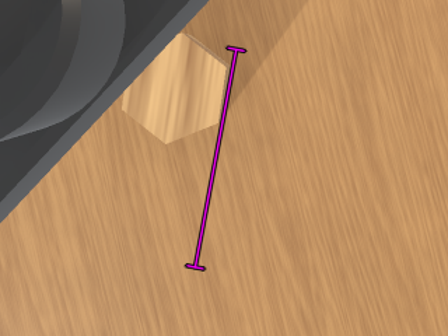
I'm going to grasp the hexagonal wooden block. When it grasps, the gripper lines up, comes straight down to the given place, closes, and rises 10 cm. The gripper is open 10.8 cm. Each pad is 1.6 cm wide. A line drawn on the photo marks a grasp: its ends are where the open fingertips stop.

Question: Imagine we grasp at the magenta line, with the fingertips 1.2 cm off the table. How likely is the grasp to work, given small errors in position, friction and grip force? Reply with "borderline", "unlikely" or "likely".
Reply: unlikely
